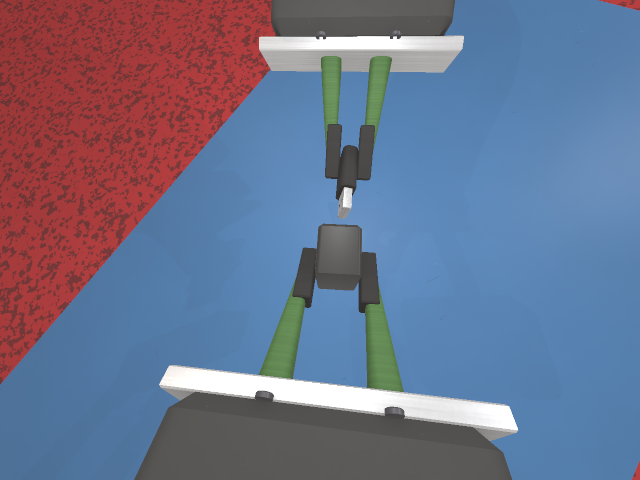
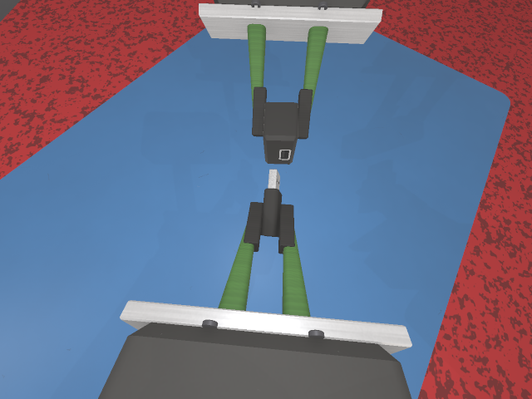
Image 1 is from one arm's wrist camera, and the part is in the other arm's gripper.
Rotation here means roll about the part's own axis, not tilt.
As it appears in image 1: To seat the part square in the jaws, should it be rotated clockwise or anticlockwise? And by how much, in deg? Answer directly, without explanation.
12.0° anticlockwise

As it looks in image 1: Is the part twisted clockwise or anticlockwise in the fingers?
clockwise
